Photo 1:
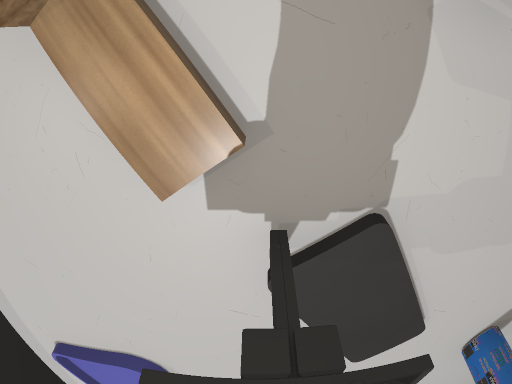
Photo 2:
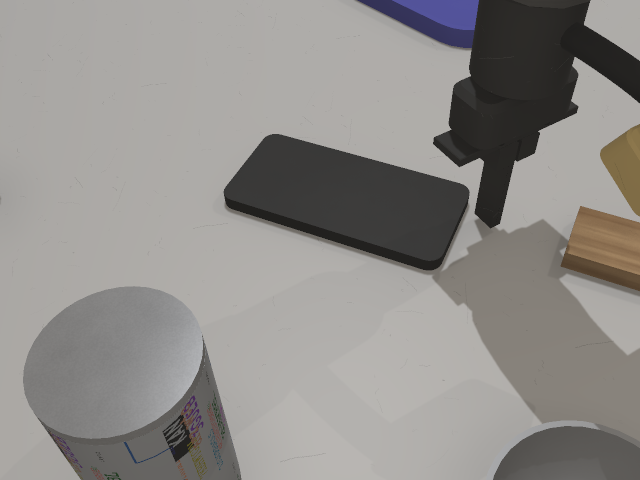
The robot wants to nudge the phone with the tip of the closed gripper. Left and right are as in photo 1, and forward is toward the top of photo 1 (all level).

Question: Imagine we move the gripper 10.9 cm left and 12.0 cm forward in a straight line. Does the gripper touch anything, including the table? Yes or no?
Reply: Yes
